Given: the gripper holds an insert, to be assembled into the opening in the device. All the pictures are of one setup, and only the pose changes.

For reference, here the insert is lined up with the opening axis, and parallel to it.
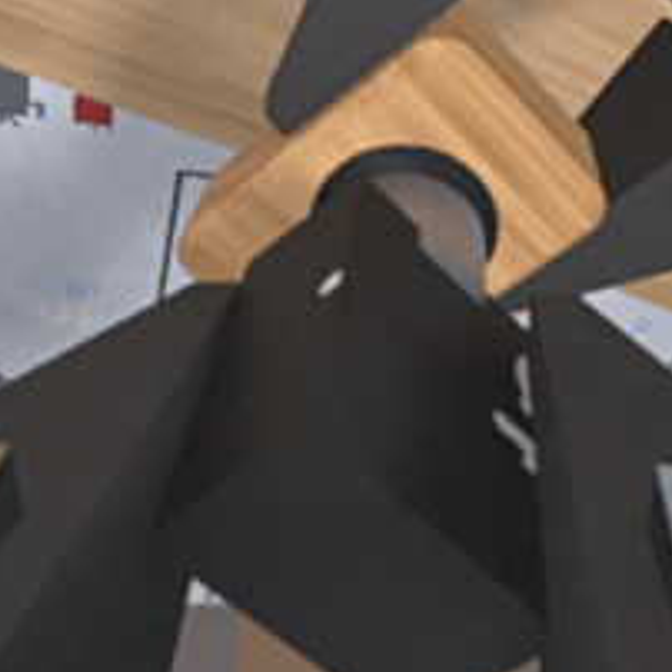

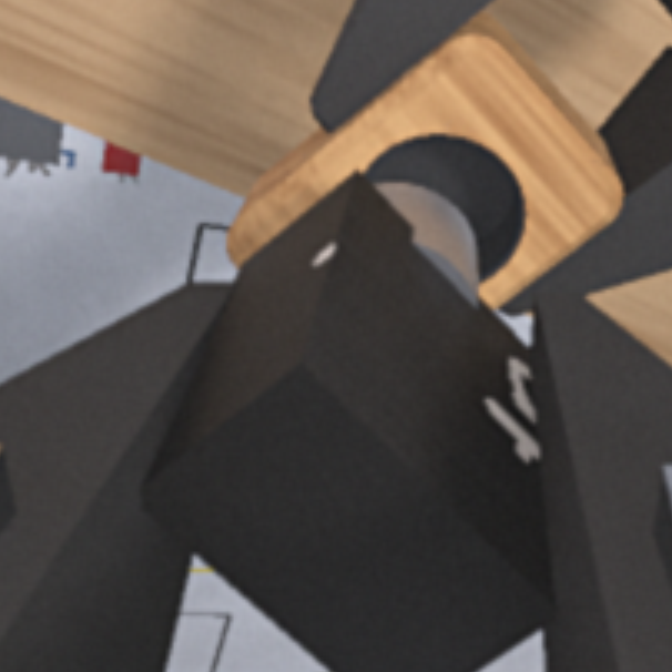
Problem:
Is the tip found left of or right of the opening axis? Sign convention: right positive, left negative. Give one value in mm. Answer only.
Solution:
-4.8
